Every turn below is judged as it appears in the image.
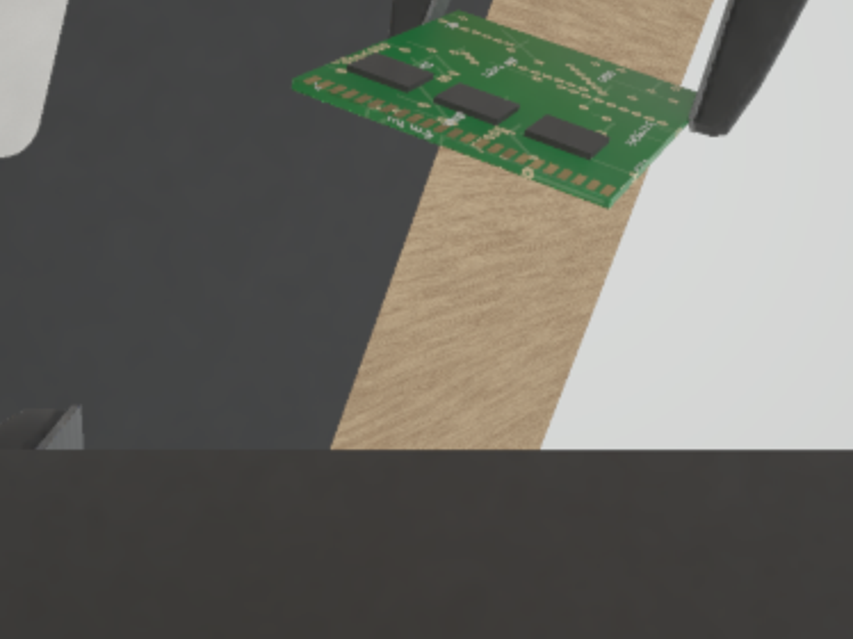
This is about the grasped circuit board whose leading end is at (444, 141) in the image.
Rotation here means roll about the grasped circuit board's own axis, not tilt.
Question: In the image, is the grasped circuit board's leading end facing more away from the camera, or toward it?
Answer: toward
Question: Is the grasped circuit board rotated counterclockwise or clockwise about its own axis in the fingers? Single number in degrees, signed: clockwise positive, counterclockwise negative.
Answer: 5
